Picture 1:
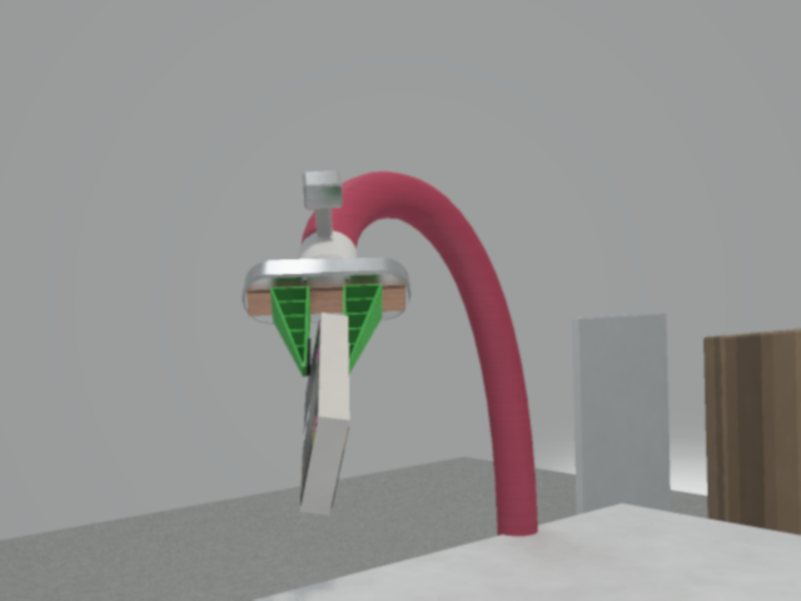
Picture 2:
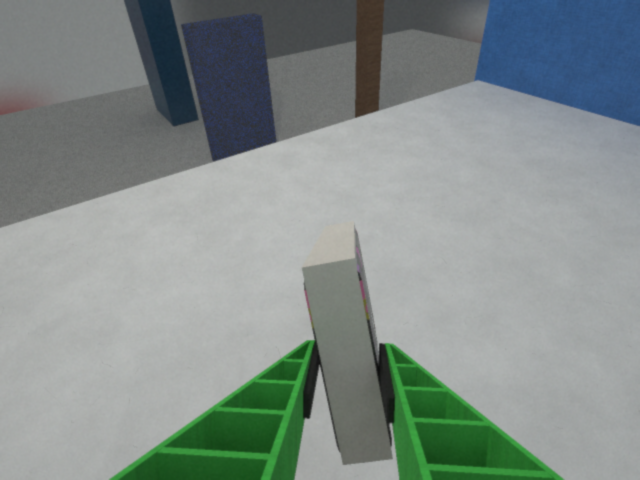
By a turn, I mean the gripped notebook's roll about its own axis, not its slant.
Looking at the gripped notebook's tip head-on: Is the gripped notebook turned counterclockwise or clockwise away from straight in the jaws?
Clockwise
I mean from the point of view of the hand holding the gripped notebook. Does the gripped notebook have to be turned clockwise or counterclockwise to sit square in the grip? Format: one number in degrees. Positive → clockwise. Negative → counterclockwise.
+12
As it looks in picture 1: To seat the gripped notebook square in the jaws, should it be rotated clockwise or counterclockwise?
Counterclockwise
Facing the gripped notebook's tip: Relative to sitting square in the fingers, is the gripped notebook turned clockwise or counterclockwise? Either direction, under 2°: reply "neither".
Clockwise
